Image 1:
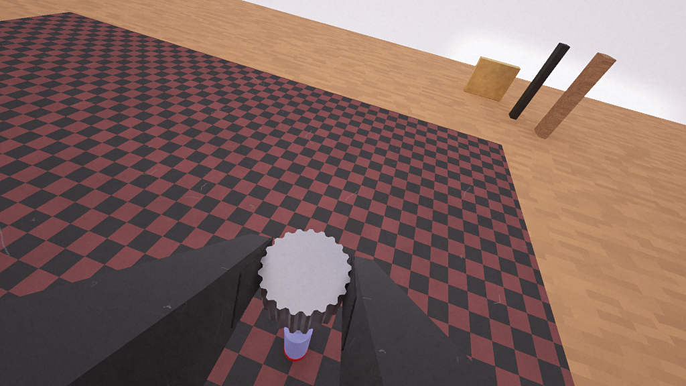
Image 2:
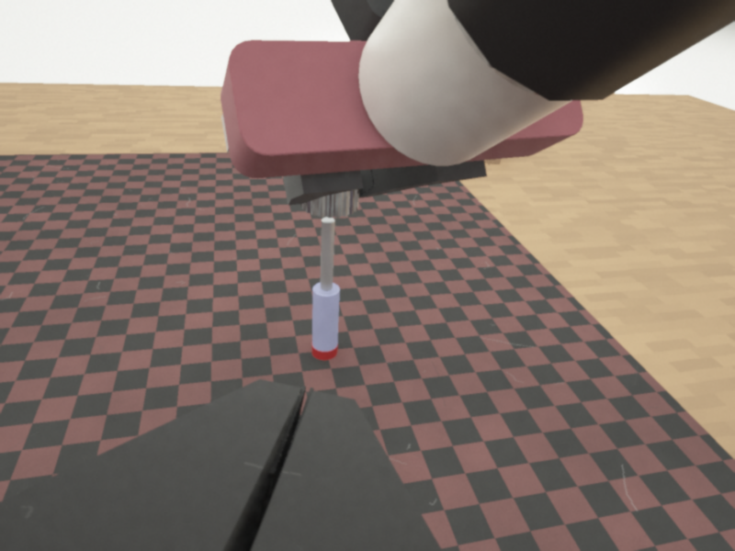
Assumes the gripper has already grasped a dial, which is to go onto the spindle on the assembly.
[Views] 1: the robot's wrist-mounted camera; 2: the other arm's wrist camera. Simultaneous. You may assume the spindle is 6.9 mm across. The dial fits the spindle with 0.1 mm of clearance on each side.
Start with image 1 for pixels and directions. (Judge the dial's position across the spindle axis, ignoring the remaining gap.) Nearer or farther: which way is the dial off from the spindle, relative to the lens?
Nearer

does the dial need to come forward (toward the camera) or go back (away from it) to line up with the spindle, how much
back, 2 mm

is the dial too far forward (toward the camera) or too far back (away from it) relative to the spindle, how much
too far forward, 2 mm
